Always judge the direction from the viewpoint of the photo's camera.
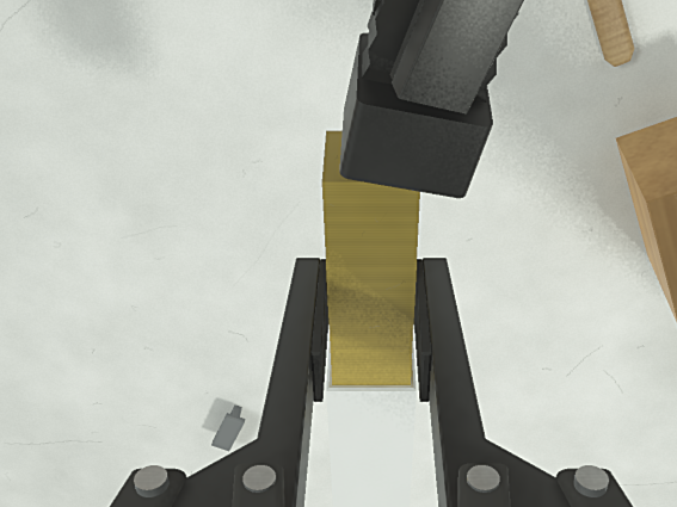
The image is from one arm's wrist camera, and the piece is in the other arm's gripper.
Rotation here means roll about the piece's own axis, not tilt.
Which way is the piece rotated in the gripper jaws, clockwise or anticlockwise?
Clockwise
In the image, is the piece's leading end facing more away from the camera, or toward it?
Away
